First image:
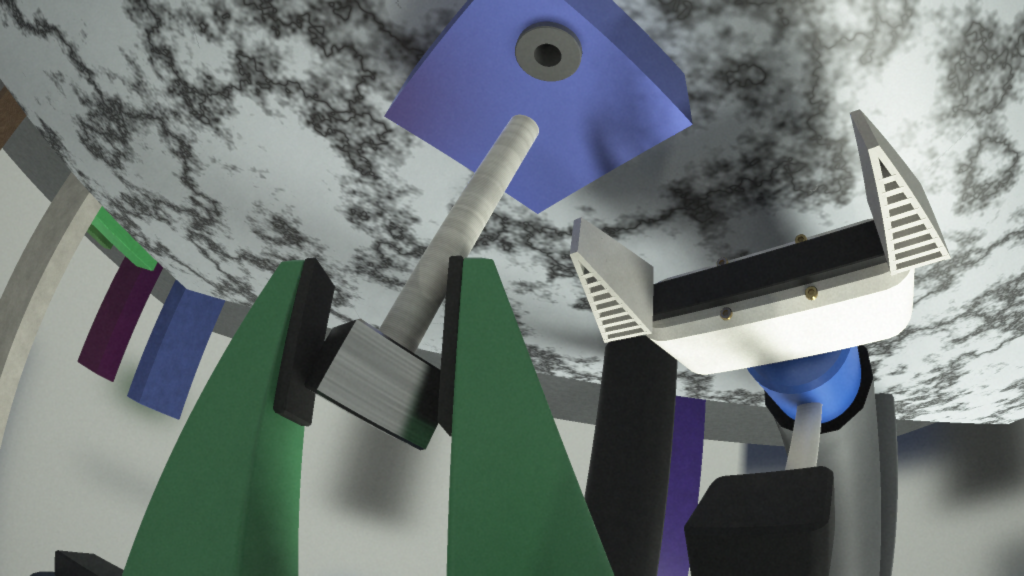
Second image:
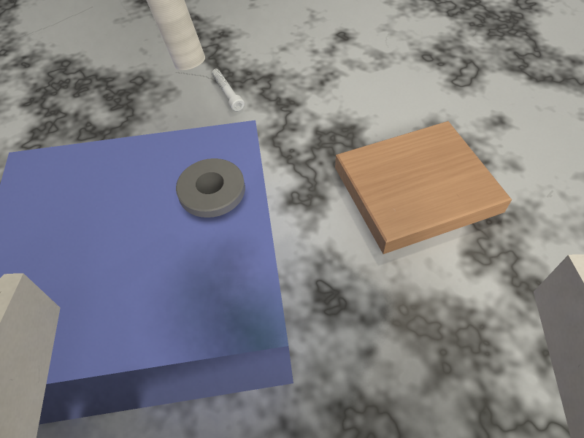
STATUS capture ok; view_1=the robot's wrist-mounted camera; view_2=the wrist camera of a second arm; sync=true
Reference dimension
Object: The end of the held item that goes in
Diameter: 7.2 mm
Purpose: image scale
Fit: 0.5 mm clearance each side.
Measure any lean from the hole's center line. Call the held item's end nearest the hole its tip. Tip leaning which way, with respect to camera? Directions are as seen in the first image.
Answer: Toward the camera.
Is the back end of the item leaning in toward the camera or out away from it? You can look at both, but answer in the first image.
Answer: away
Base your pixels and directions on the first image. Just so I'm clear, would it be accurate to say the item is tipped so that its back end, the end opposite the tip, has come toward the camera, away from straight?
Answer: No
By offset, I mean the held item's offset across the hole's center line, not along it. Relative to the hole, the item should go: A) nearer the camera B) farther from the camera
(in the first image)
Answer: B
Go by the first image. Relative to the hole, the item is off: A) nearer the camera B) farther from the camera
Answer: A
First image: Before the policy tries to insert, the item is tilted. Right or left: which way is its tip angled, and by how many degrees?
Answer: Right, 12 degrees
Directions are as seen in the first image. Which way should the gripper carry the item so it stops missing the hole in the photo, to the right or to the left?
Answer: It should carry it to the right.
